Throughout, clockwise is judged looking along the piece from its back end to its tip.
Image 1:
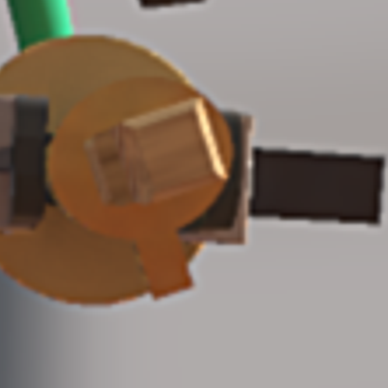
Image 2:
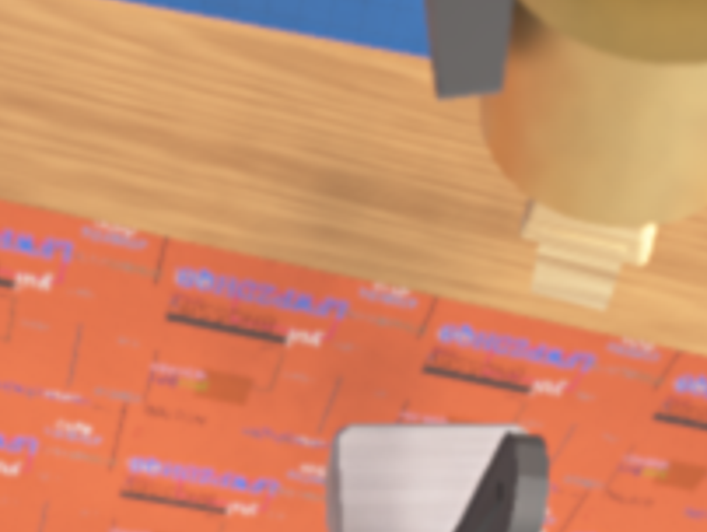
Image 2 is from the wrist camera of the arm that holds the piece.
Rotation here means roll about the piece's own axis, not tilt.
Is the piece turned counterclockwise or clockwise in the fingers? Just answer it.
clockwise
